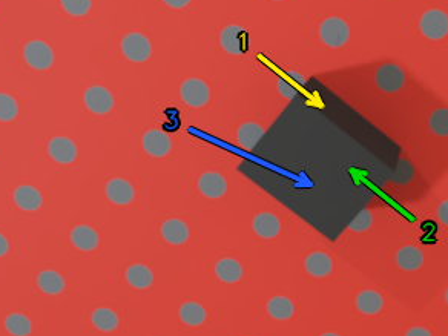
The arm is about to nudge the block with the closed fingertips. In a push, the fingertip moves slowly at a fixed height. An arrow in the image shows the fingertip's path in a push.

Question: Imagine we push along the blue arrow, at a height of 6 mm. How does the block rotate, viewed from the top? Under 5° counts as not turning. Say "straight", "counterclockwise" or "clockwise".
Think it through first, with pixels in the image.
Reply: The push goes from [190, 129] to [310, 184].
In the image, it goes mostly right.
The center of mass is at [322, 157]. Projected to the push's height, it's at [326, 150].
The push's line passes below the center of mass.
Pushing right, below the center of mass, turns it counterclockwise.
Answer: counterclockwise
